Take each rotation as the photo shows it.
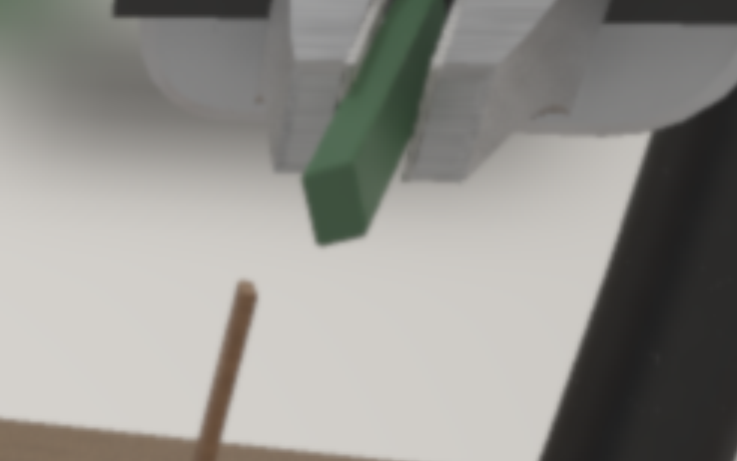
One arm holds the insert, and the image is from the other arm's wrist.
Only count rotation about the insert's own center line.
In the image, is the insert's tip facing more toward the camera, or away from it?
Toward
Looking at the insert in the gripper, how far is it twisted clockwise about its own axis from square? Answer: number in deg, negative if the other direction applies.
-21.8
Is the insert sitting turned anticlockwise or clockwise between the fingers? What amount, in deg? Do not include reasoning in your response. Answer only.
Anticlockwise, 21.8°
